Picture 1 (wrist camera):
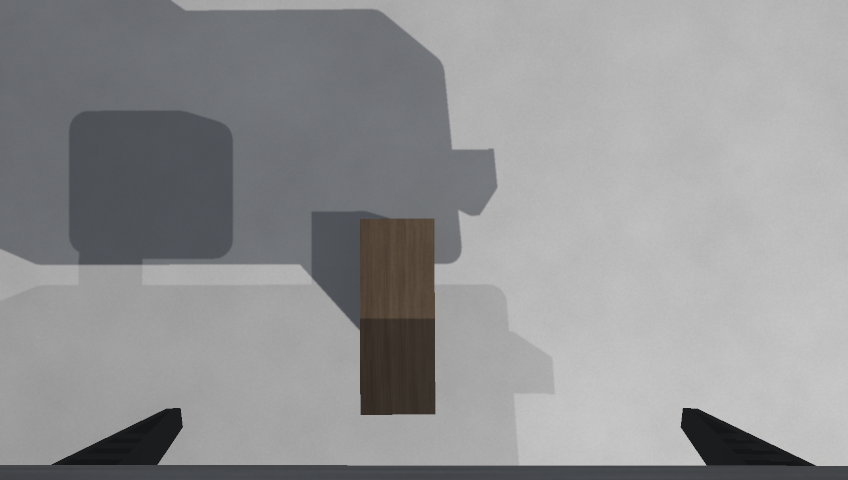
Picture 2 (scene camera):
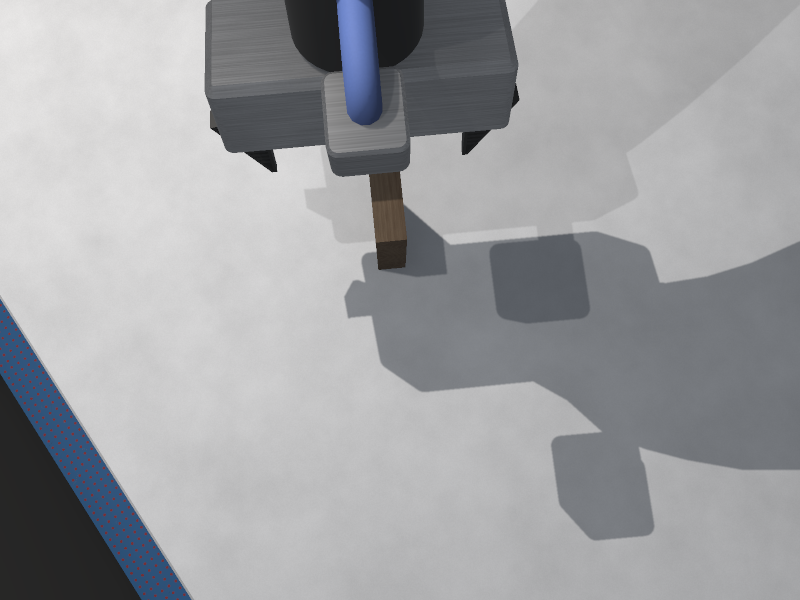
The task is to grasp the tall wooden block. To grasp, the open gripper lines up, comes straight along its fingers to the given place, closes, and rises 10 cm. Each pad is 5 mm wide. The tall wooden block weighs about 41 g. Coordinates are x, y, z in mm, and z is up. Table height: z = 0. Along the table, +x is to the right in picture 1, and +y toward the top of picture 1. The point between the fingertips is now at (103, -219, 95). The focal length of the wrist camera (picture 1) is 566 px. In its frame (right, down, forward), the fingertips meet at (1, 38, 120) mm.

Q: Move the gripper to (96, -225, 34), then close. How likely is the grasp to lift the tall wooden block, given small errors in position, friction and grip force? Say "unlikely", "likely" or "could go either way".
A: could go either way

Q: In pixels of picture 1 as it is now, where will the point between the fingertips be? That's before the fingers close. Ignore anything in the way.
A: (407, 380)

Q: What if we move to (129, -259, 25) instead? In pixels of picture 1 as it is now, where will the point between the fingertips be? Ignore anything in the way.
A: (508, 478)

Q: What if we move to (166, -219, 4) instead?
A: (601, 347)
